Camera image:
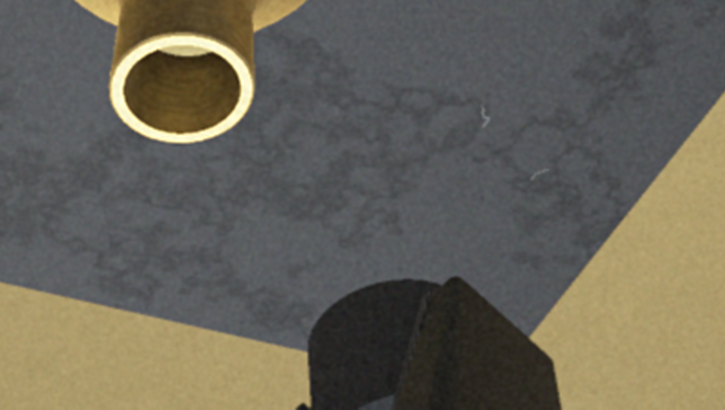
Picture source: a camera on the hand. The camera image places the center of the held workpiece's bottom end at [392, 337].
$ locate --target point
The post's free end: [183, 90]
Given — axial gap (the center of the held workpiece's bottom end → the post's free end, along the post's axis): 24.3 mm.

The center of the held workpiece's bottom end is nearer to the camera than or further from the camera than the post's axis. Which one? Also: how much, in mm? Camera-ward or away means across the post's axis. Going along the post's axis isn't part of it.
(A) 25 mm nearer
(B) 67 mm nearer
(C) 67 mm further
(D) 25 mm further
D
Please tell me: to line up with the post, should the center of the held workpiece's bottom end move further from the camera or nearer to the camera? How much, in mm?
Nearer, 25 mm
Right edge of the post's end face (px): [254, 85]
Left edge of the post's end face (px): [109, 95]
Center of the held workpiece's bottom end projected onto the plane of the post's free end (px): [375, 211]
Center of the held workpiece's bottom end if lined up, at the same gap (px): [175, 217]
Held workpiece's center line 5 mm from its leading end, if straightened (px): [396, 367]
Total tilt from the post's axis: 0°
